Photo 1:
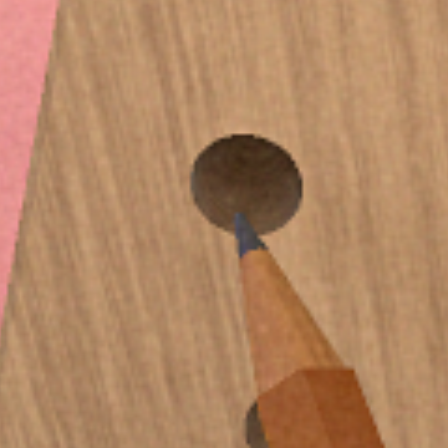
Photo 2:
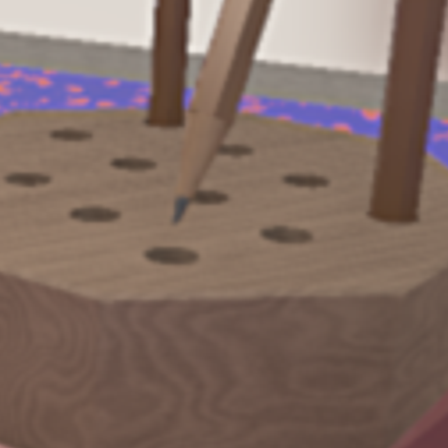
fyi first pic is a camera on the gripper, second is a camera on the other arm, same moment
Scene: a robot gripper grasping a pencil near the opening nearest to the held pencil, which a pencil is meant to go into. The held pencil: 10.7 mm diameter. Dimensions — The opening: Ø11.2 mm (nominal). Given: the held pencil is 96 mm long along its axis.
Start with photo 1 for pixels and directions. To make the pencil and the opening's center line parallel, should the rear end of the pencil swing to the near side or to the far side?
near side

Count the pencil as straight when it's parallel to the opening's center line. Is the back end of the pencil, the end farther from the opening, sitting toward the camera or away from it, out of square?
Away from it

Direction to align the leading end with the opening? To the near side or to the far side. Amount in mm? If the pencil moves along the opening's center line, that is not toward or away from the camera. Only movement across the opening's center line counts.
near side, 0.3 mm

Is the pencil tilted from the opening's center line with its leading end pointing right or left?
left

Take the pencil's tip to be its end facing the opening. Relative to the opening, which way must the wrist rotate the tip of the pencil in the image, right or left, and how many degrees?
Right, 26 degrees
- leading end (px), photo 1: (238, 215)
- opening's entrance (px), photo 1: (246, 186)
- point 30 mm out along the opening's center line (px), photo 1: (214, 325)
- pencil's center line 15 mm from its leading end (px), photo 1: (284, 337)
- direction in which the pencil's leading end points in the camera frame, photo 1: [-0.39, -0.81, 0.44]
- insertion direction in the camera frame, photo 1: [-0.09, -0.51, 0.86]
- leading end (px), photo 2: (174, 223)
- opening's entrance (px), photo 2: (171, 255)
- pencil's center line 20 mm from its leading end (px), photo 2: (205, 130)
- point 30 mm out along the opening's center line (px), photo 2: (181, 108)
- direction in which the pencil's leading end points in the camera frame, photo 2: [-0.32, 0.94, -0.09]
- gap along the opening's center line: 6.7 mm
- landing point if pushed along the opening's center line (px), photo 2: (172, 255)
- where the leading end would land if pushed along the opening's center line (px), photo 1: (245, 188)
